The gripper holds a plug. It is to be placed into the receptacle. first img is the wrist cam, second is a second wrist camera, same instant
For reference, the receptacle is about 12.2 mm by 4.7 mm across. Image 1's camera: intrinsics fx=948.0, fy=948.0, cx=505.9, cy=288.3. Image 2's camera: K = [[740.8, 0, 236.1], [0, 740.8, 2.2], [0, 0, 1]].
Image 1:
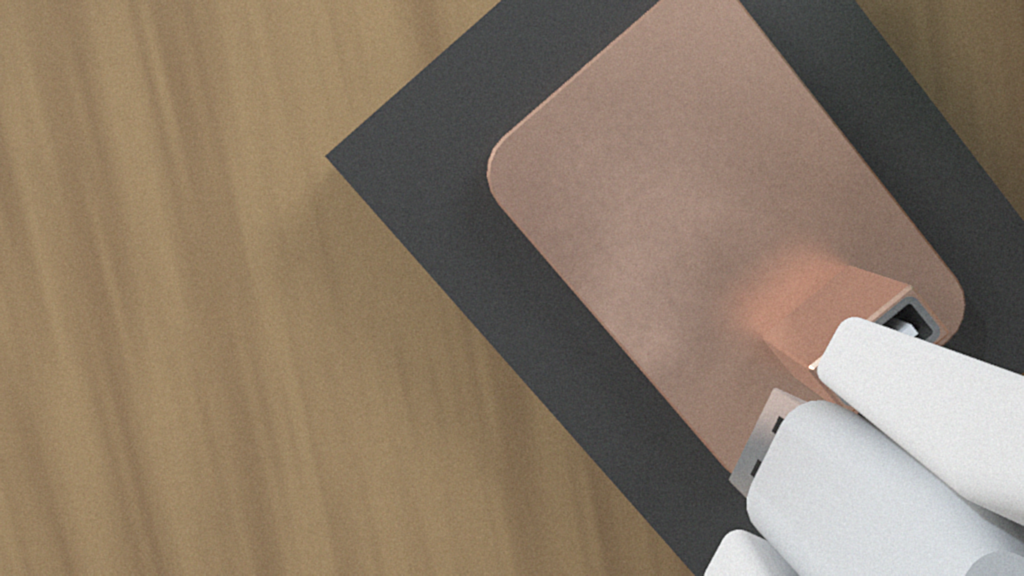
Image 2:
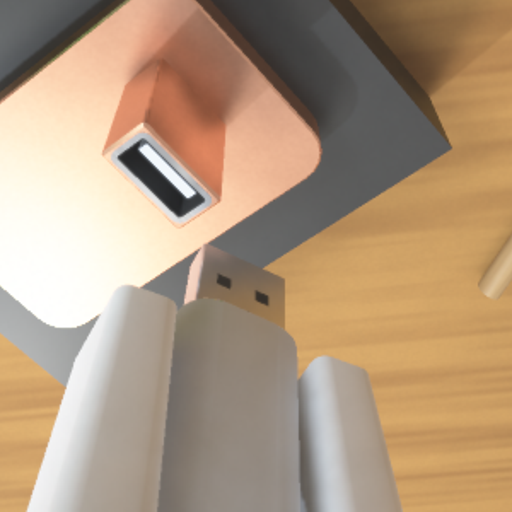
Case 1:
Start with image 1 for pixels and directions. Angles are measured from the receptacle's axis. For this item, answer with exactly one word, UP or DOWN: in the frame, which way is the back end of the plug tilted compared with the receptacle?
UP
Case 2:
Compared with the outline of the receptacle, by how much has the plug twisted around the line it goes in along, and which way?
Anticlockwise, 24°.
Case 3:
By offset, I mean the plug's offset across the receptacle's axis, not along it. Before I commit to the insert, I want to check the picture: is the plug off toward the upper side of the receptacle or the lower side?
It's off toward the lower side in the picture.
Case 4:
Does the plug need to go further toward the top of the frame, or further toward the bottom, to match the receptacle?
Further toward the top
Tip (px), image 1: (767, 441)
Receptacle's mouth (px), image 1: (880, 351)
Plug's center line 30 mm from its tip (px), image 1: (891, 538)
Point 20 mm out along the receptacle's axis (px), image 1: (968, 397)
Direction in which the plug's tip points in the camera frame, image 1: [-0.07, -0.11, 0.99]
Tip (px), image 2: (237, 271)
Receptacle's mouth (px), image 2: (161, 178)
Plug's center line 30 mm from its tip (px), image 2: (218, 486)
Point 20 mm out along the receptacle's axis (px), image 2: (139, 293)
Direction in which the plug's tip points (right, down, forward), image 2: [0.06, -0.33, 0.94]
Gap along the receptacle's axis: 1.7 mm
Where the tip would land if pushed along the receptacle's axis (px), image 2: (238, 263)
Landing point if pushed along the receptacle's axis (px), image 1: (763, 436)
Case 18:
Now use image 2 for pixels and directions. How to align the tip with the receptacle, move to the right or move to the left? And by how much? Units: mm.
Left, 11.1 mm
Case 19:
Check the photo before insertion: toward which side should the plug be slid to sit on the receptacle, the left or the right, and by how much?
The left, 11.1 mm
